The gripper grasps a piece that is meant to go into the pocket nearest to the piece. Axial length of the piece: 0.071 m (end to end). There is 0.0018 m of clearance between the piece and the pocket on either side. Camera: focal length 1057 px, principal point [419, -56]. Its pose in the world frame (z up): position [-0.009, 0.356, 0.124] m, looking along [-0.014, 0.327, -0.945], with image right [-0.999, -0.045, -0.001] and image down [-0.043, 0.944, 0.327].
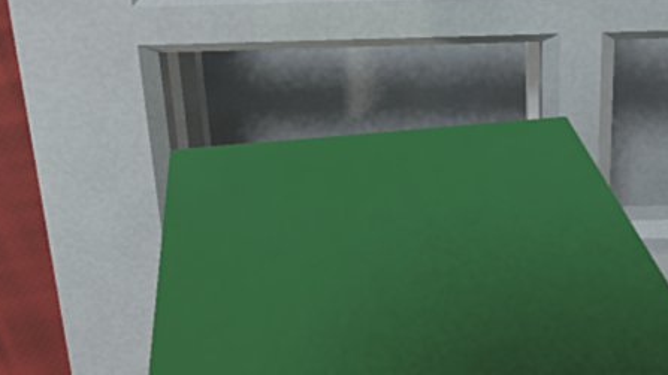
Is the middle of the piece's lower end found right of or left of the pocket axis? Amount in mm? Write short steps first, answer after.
Tip at [375, 262], pocket at [357, 189]
Gap along the axis ≈ 13.8 mm
Pushed straight in, it lands at [379, 199]
Its miss has a component of 23.7 px right
Scale that way ≈ 7.42 px/mm
Offset = 23.7 / 7.42 = 3.2 mm
=> right, 3.2 mm
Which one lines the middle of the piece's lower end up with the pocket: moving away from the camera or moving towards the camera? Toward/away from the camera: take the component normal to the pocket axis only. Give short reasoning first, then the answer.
Tip at [375, 262], pocket at [357, 189]
Gap along the axis ≈ 13.8 mm
Pushed straight in, it lands at [379, 199]
Its miss has a component of 8.3 px away from the camera
Scale that way ≈ 6.43 px/mm
Offset = 8.3 / 6.43 = 1.3 mm
=> towards
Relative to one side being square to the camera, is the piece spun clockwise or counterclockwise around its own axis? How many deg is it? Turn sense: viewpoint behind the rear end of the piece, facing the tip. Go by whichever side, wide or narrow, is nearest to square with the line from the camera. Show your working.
Across its tip, its midline runs from [182, 282] to [558, 243]
Square to the camera, that would run from [187, 308] to [557, 218]
So it's rolled about 9° clockwise
=> clockwise, 9°
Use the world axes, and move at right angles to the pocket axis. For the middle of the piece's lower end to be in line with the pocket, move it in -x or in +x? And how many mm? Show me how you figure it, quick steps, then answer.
Move right ≈ -3.2 mm, along [-1.00, 0.04, 0.00]
Move away from the camera ≈ -1.3 mm, along [0.04, 1.00, 0.00]
x: -3.2 × -1.0 + -1.3 × 0.04 = 3.1 mm
=> +x, 3.1 mm
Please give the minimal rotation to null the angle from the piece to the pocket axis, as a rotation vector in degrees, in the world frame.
[0, 10, 0]
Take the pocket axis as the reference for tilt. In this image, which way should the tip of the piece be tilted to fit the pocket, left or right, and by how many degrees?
Right, 10 degrees
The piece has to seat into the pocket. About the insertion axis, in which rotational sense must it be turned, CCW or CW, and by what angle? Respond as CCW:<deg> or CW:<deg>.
CCW:2
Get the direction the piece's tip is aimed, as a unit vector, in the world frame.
[0.17, -0.01, -0.99]
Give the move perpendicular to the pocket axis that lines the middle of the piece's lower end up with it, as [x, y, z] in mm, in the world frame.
[3.1, -1.4, 0.0]
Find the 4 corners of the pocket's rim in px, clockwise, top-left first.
[154, 58], [544, 48], [542, 309], [186, 318]
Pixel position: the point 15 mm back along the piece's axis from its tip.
[393, 346]
